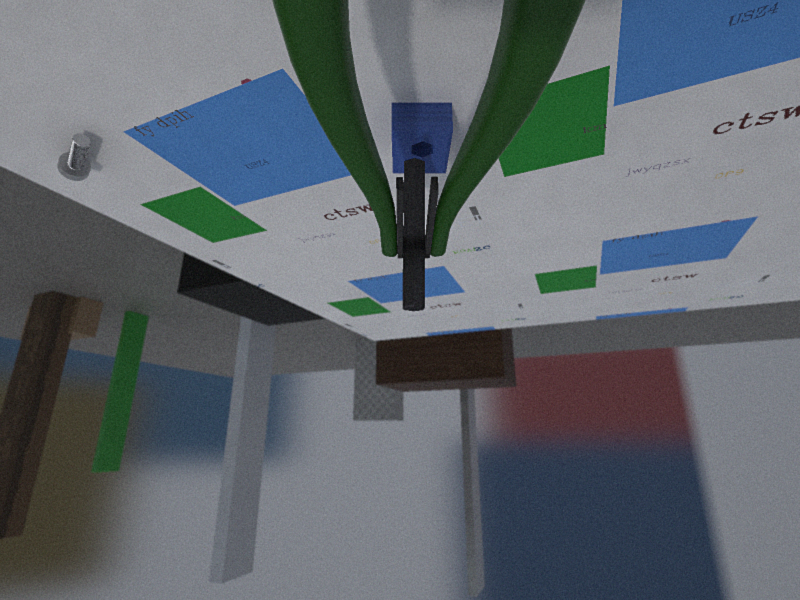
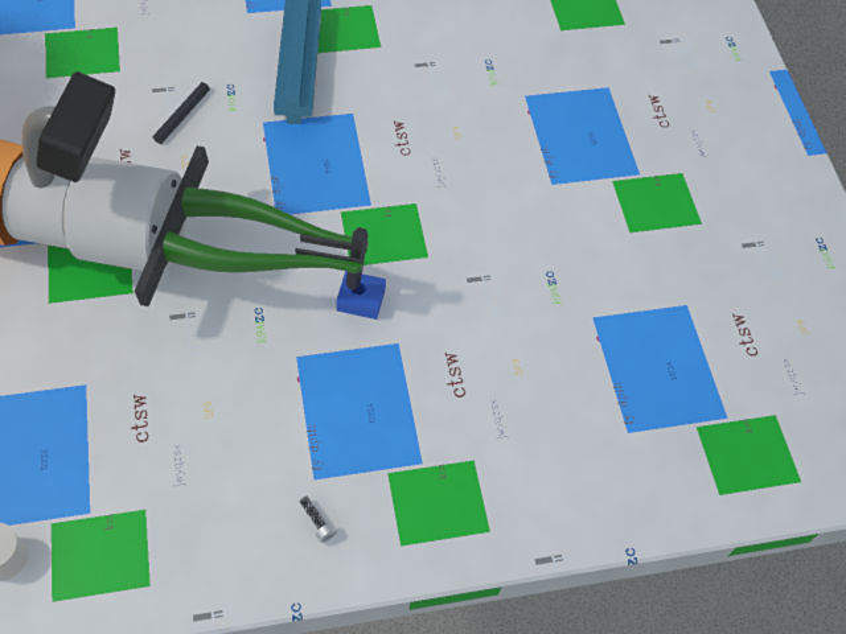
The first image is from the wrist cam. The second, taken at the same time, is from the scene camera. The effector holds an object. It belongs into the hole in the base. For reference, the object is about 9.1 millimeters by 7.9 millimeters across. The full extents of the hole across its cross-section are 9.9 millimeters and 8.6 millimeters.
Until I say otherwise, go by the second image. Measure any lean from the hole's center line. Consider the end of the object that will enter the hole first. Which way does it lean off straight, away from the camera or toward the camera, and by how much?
Away from the camera, 2°

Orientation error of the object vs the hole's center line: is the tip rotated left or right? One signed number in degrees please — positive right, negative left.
-4

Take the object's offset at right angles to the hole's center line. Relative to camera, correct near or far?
Far

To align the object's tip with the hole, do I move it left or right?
right

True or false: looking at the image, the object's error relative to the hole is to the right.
False
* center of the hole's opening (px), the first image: (422, 150)
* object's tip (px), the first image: (414, 163)
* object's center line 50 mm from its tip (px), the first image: (413, 290)
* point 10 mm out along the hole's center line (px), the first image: (422, 172)
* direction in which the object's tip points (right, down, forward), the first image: [0.01, -0.97, 0.23]
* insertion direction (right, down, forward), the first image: [0.00, -0.95, 0.31]
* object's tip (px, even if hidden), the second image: (352, 284)
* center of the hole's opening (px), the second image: (358, 288)
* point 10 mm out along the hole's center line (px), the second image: (358, 279)
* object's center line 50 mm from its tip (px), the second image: (359, 239)
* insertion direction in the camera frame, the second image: [-0.06, 0.51, 0.86]
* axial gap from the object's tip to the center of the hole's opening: 8 mm
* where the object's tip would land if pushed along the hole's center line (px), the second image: (352, 291)
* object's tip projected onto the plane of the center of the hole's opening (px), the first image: (414, 145)

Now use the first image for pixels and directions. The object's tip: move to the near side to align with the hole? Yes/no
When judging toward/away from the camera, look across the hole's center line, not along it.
no

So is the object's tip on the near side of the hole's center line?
yes
